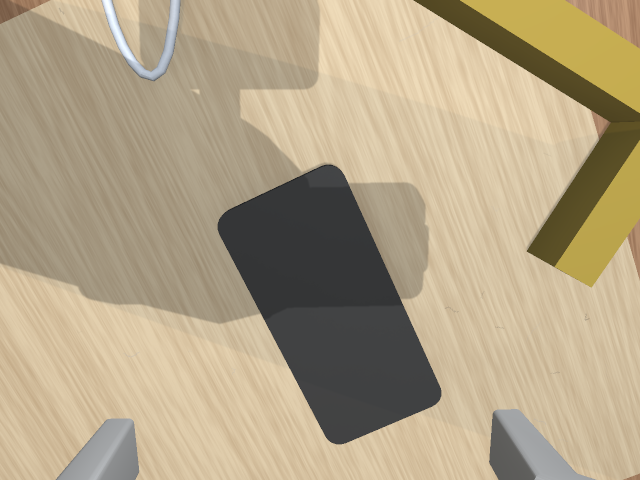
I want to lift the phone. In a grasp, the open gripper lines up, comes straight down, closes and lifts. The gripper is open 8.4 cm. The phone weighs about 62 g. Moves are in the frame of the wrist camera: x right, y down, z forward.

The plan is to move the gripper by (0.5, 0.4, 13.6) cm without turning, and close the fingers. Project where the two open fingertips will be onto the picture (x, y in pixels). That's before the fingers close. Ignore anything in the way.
(246, 342) and (408, 338)

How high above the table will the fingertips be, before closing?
0.6 cm

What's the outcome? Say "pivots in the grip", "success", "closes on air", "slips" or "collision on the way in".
collision on the way in
